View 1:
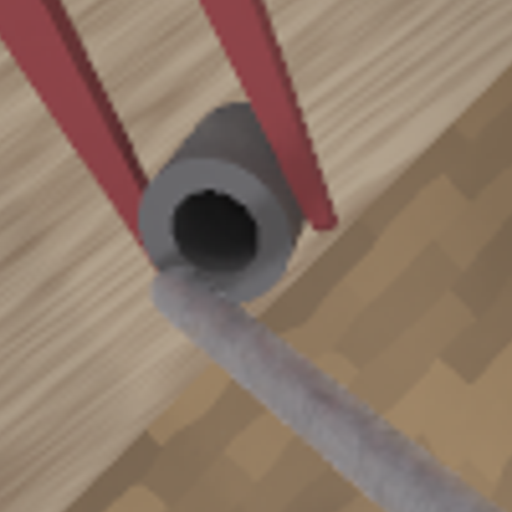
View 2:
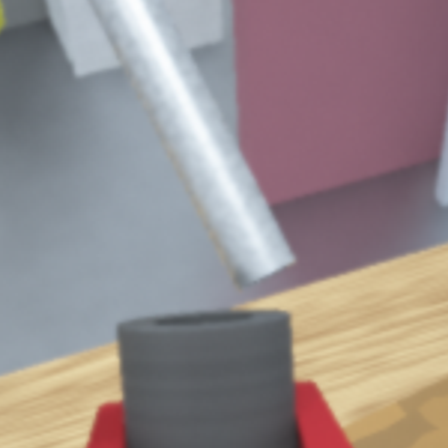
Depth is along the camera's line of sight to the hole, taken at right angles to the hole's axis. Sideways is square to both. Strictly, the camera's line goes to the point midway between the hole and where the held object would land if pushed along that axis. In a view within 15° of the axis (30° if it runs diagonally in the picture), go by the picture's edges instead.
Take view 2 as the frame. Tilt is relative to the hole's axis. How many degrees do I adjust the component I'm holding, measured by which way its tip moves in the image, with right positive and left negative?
-24°
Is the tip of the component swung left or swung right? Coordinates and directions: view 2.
It's swung right.
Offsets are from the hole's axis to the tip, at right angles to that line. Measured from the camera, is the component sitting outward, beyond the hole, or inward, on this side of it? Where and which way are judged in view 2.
Outward
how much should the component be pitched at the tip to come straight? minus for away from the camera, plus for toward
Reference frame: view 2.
-7°
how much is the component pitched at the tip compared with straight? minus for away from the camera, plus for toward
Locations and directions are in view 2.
+7°
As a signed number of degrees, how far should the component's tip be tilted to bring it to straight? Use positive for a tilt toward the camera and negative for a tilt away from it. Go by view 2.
-7°
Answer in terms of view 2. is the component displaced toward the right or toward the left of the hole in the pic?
toward the right
